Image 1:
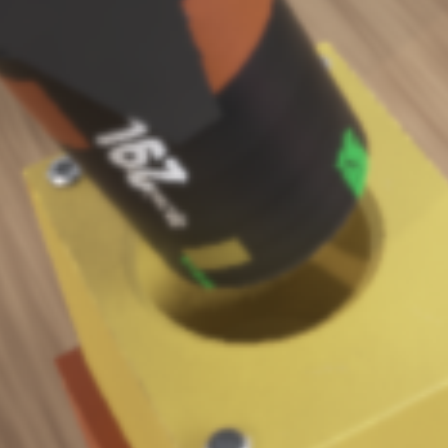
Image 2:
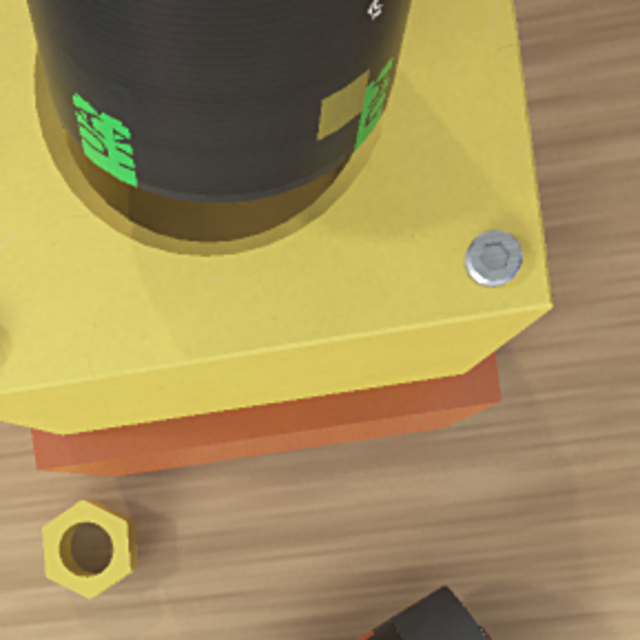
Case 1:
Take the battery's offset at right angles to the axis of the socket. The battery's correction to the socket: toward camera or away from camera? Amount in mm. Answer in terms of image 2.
Away from camera, 3 mm.
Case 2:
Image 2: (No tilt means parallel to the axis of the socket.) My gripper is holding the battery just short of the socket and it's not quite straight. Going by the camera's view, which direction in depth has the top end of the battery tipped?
Away from the camera
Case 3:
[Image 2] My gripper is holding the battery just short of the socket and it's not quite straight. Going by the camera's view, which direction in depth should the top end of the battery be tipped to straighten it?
Toward the camera
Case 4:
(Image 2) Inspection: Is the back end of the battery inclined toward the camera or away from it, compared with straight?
The back end is inclined 19° away from the camera.
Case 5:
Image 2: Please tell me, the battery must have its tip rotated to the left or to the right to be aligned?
To the right.
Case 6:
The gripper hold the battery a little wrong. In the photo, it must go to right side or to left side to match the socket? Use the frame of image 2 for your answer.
Left side
